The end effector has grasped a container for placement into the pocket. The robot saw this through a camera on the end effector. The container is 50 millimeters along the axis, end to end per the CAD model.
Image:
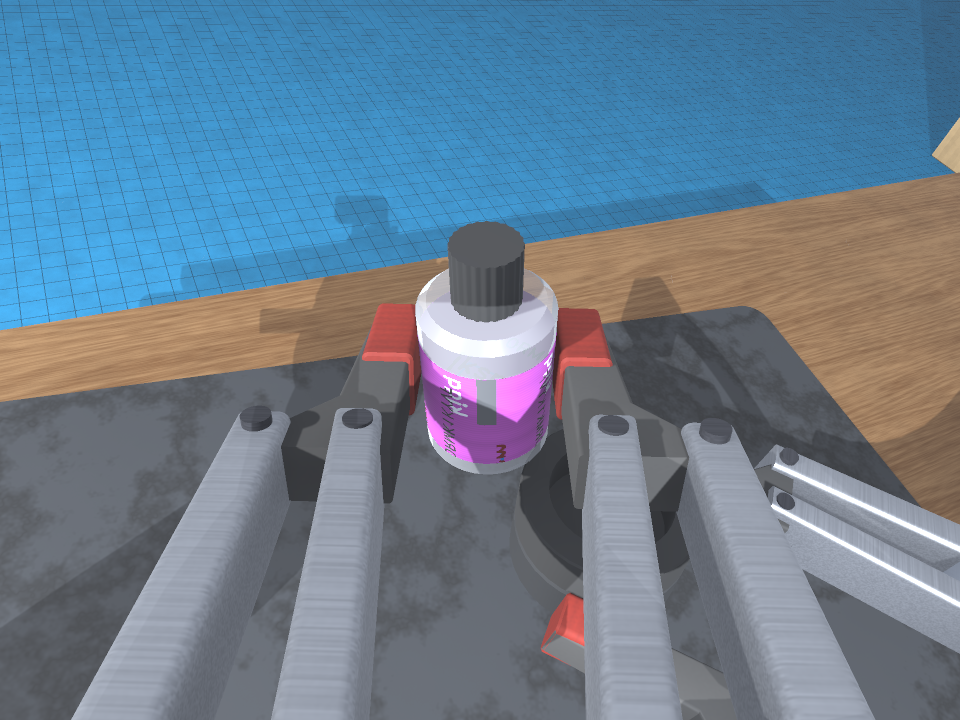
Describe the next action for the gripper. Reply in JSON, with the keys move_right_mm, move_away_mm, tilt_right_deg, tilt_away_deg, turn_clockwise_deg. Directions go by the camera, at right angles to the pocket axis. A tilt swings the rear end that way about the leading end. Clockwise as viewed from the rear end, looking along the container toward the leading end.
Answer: {"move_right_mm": 29.2, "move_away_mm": -3.8, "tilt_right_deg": 5, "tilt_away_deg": 2, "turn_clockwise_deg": 0}
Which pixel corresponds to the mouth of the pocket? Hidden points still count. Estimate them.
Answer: [612, 493]
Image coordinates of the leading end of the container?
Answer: [487, 430]
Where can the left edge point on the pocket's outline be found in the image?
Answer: [550, 477]
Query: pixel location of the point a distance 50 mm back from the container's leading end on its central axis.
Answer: [486, 245]
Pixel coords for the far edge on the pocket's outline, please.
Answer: [619, 445]
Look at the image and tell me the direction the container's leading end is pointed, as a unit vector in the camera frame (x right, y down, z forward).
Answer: [0.01, 0.69, 0.72]
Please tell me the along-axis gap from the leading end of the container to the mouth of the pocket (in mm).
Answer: 5.9 mm
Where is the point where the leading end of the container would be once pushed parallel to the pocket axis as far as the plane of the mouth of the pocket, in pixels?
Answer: [485, 447]
